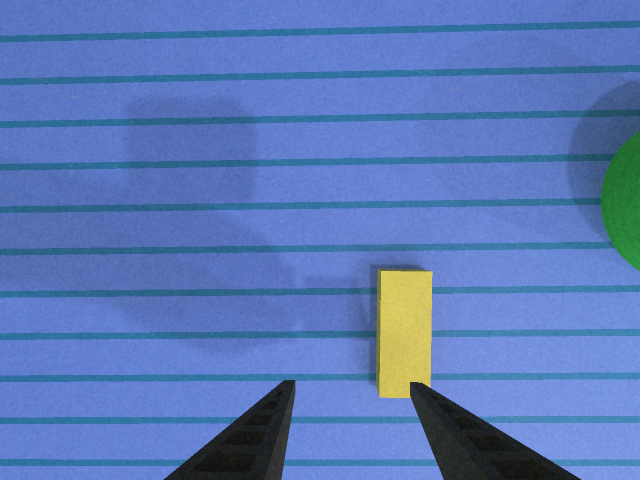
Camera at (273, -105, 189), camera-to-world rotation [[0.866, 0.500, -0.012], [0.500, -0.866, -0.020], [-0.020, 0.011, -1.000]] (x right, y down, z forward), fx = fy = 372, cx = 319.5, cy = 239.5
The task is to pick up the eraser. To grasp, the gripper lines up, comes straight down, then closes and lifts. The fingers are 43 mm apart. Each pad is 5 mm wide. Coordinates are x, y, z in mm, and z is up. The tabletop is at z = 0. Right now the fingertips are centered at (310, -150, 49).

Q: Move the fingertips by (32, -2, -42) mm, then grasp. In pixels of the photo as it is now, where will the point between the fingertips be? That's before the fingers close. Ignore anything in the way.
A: (401, 389)

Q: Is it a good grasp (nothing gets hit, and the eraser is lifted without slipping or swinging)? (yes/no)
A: yes

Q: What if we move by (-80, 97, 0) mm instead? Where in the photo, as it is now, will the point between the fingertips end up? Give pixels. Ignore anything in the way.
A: (296, 58)
